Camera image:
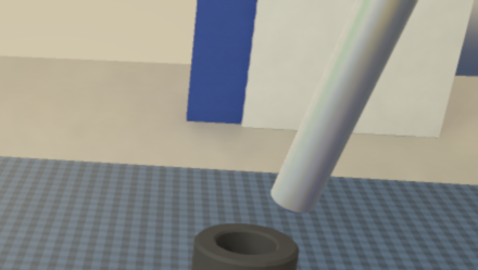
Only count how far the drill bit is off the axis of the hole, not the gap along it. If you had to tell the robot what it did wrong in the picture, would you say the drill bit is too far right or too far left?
I'd say it's too far right.
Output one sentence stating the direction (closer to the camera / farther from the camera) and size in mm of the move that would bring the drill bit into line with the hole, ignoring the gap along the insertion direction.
Move it 5 mm closer to the camera.
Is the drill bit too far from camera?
Yes
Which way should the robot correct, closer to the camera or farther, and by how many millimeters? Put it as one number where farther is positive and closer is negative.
-5 mm
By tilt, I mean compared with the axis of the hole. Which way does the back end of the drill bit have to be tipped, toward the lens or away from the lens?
Away from the lens
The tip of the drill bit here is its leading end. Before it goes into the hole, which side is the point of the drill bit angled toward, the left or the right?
It's angled toward the left.
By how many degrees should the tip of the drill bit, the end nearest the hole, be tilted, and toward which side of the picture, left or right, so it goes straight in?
14.1° to the right
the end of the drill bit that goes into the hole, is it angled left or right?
left
